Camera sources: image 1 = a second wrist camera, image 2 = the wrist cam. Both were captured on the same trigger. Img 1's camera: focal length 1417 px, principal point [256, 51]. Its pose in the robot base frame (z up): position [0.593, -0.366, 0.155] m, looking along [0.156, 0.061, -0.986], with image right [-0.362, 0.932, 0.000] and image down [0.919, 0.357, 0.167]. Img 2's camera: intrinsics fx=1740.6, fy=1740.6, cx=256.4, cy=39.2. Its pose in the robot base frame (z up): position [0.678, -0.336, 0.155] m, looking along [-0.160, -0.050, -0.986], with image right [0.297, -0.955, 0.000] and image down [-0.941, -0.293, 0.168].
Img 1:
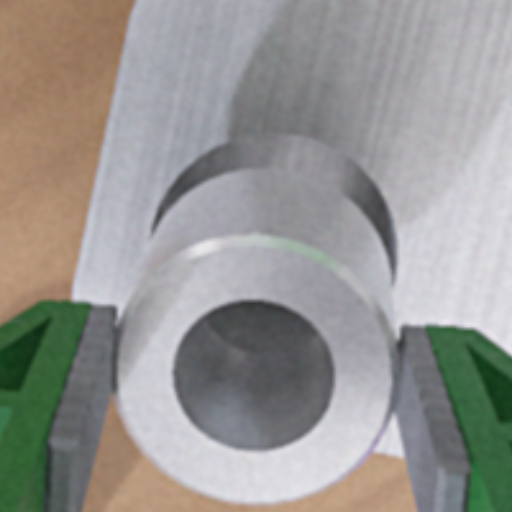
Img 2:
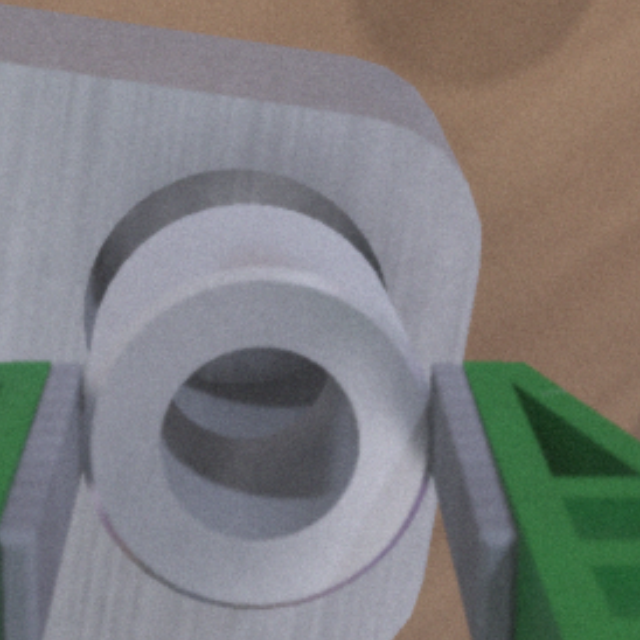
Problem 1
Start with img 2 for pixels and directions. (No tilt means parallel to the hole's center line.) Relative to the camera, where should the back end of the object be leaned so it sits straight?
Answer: Away from the camera

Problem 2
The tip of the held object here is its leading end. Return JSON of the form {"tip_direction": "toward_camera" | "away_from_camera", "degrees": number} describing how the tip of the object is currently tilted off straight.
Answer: {"tip_direction": "away_from_camera", "degrees": 2}

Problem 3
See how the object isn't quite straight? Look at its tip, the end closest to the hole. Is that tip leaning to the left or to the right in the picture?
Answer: Left

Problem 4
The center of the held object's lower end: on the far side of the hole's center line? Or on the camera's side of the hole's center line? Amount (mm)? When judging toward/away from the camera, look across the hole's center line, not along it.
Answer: 0 mm
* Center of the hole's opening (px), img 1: [273, 254]
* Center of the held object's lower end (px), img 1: [265, 288]
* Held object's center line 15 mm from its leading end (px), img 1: [256, 355]
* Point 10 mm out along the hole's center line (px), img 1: [274, 288]
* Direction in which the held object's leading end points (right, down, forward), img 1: [0.06, -0.20, 0.98]
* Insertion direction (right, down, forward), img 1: [0.00, -0.17, 0.99]
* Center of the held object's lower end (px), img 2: [245, 354]
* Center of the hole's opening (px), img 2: [236, 317]
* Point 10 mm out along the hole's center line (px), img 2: [234, 360]
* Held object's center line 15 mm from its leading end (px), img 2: [256, 422]
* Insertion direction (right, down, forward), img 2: [0.00, -0.17, 0.99]
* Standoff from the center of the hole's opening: 10 mm
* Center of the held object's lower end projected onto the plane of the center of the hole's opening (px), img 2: [246, 314]
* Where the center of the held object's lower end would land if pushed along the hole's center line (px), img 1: [265, 257]
